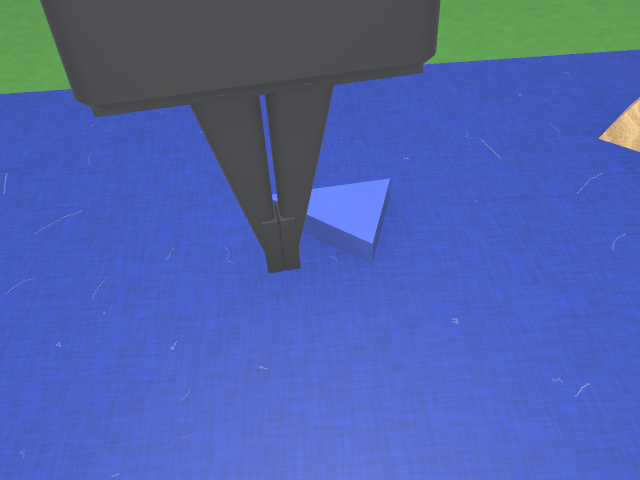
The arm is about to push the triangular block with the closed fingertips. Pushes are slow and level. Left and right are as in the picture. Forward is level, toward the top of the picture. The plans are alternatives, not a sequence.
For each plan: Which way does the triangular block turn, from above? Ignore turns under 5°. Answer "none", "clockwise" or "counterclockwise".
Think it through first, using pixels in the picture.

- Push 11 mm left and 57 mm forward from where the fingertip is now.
Center of mass: [341, 214]
Path: [282, 261] to [268, 196]
Looking along the push, its line passes 39 mm left of the center of mass.
Pushing on the left turns it clockwise.
Answer: clockwise

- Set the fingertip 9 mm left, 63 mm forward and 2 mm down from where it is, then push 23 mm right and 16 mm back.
Center of mass: [341, 214]
Path: [274, 193] to [311, 208]
Looking along the push, its line passes 1 mm right of the center of mass.
The fingertip meets that side 46° from head-on, so it slides along it, and the force ends up right of the center of mass.
That turns it counterclockwise.
Answer: counterclockwise

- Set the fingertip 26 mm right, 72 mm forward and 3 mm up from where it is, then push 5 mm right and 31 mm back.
Center of mass: [341, 214]
Path: [329, 175] to [338, 205]
Looking along the push, its line passes 1 mm right of the center of mass.
That leaves almost no lever to turn it.
Answer: none
